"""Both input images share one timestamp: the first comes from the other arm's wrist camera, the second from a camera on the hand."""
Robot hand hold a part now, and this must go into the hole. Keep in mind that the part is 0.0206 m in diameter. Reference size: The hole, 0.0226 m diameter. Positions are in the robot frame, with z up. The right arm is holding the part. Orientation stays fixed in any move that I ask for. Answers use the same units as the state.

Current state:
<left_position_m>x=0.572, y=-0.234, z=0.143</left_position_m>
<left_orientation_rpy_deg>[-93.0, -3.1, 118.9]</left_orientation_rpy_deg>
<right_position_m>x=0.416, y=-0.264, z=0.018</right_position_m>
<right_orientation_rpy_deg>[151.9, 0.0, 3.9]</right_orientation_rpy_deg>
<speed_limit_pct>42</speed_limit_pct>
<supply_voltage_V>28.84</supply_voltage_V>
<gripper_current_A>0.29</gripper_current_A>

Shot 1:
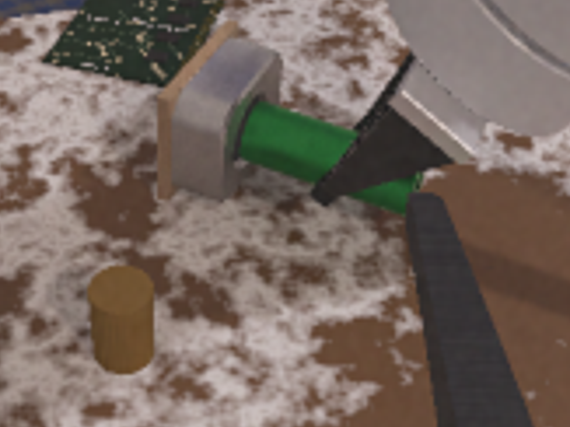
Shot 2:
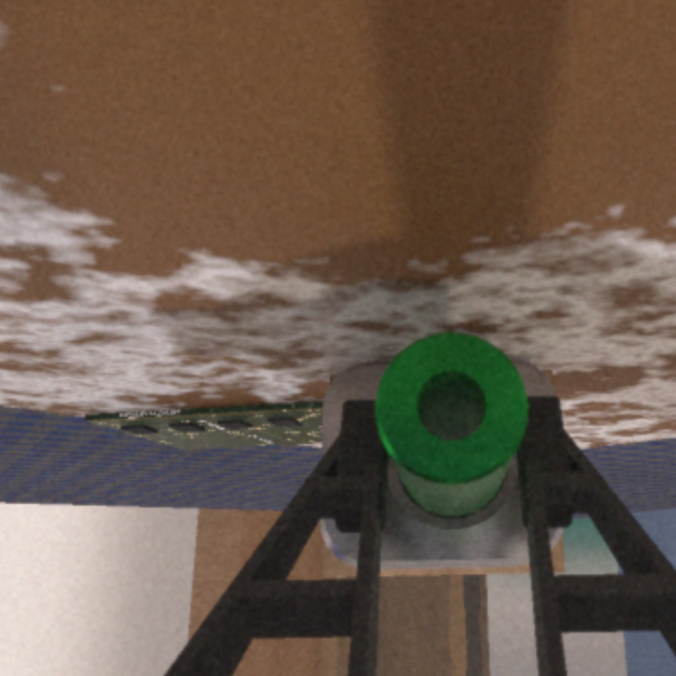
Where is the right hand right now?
x=0.416, y=-0.264, z=0.018
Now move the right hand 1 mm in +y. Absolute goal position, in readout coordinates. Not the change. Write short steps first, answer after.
Now at x=0.416, y=-0.264, z=0.018
Move by x=0.000, y=0.001, z=0.000
x: 0.416 + 0.000 = 0.416
y: -0.264 + 0.001 = -0.263
z: 0.018 + 0.000 = 0.018
Final answer: x=0.416, y=-0.263, z=0.018
